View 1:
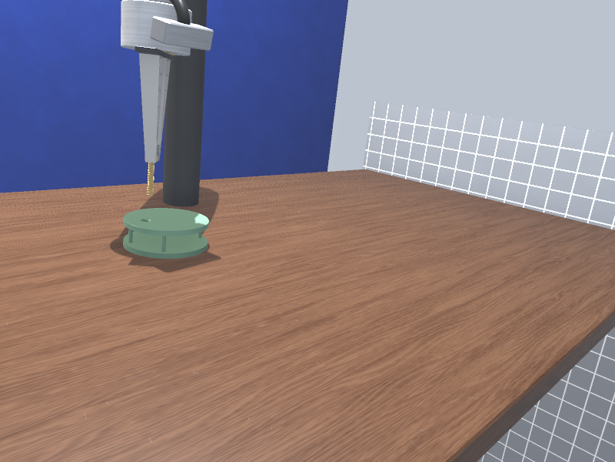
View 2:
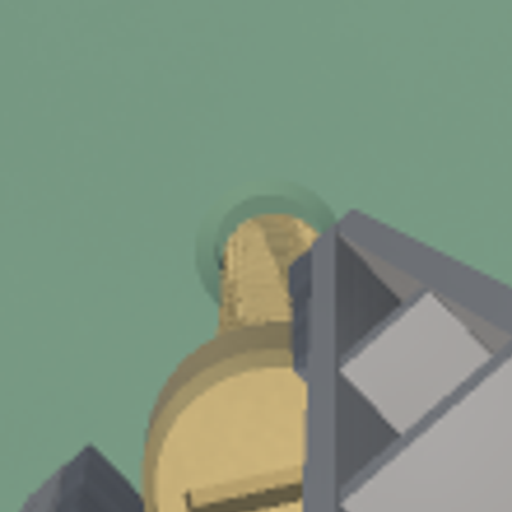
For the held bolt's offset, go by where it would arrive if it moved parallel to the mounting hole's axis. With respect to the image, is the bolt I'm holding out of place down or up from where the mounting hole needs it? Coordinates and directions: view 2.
up
